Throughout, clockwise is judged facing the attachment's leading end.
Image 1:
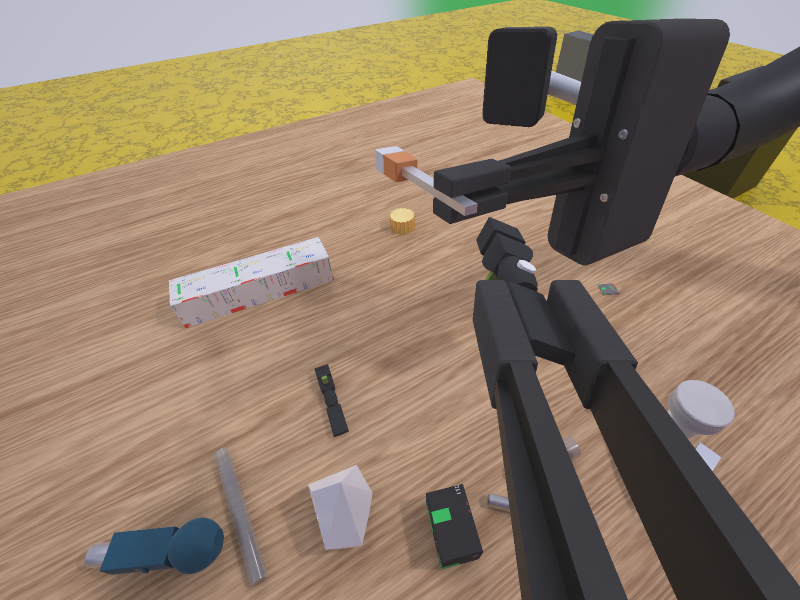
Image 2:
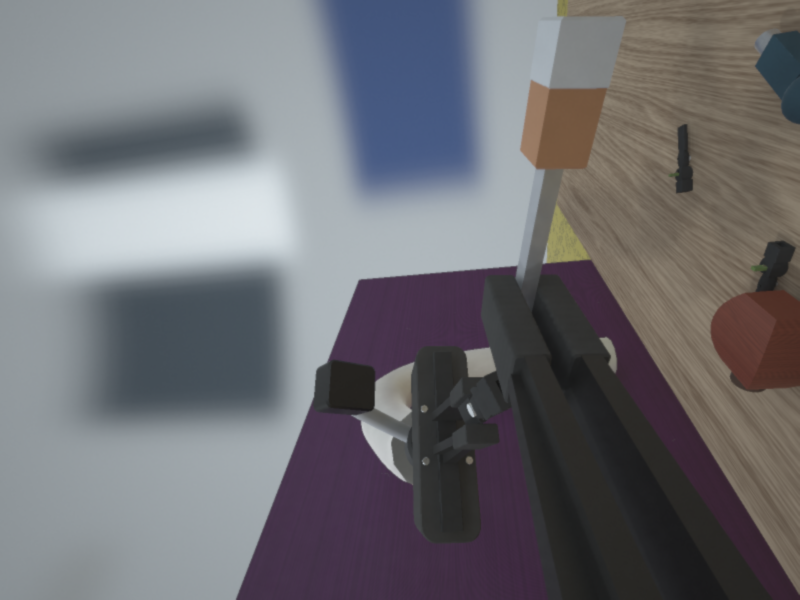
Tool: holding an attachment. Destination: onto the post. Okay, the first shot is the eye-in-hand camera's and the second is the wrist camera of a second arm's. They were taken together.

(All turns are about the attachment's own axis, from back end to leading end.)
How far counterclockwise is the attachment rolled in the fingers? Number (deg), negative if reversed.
+23

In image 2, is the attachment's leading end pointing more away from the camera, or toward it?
toward
